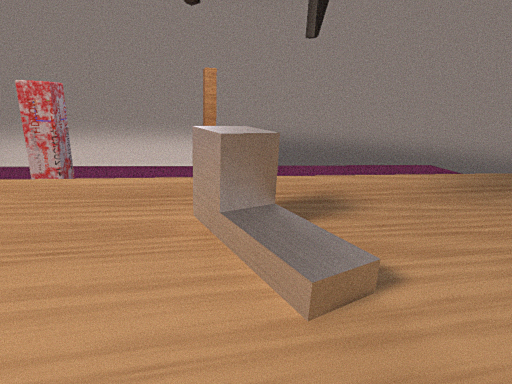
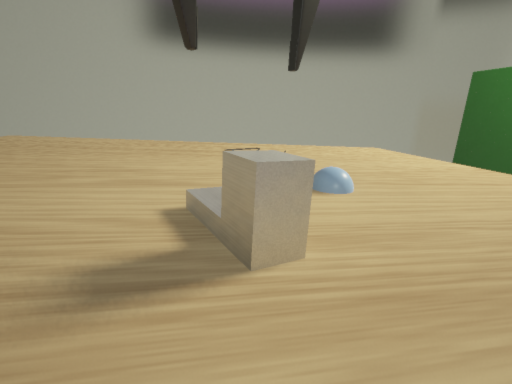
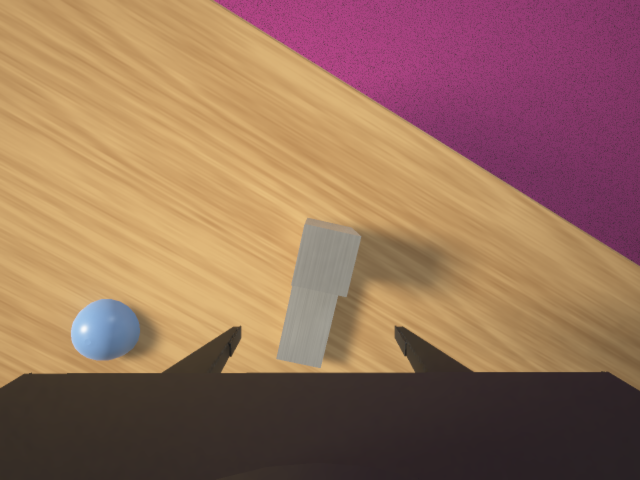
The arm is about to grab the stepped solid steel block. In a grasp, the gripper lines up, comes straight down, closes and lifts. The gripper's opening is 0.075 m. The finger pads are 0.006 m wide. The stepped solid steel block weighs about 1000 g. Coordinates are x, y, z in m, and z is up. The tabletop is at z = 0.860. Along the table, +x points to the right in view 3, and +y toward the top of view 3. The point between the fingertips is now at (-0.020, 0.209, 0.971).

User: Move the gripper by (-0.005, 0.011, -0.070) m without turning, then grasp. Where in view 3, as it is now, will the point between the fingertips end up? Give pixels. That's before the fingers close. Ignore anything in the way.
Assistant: (310, 274)

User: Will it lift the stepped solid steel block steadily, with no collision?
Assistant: Yes

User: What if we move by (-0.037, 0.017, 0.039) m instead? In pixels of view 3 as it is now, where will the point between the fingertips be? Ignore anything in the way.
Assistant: (216, 331)

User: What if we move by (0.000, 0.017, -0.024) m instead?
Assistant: (318, 284)

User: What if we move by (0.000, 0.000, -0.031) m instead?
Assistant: (318, 309)

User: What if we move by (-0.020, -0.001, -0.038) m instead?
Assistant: (285, 307)

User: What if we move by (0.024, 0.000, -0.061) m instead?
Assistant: (353, 293)

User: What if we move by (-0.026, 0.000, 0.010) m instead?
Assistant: (261, 340)

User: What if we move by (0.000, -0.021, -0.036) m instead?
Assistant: (318, 340)

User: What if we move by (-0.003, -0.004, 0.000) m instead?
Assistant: (312, 339)
